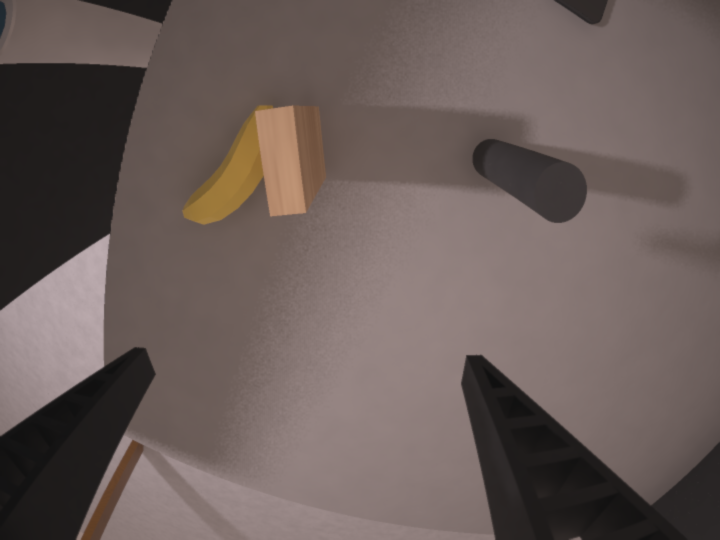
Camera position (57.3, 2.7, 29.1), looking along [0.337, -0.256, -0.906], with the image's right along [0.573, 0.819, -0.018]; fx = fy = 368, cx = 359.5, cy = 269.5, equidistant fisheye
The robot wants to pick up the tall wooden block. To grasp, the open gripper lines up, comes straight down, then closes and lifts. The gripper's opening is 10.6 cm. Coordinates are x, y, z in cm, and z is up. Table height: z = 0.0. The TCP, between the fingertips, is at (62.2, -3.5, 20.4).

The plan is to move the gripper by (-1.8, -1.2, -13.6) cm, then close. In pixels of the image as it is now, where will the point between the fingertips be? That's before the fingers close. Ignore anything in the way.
(300, 217)

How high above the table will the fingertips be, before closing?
6.9 cm

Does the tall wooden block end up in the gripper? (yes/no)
no

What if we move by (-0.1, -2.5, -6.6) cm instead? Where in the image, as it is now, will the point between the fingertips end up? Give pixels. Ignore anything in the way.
(277, 301)

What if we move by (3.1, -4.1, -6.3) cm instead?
(293, 362)
